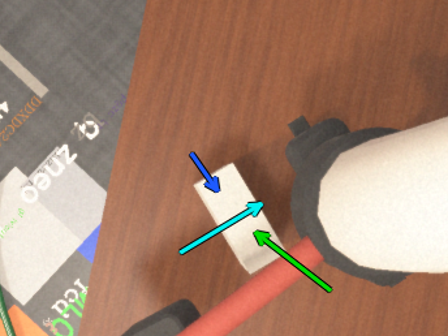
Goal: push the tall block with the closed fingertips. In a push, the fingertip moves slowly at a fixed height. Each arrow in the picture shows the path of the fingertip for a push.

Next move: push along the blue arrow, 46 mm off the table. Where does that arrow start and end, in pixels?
From [192, 154] to [216, 189]

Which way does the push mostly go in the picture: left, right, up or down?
down

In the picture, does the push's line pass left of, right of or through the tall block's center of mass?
Through it

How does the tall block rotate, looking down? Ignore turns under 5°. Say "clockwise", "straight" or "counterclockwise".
straight
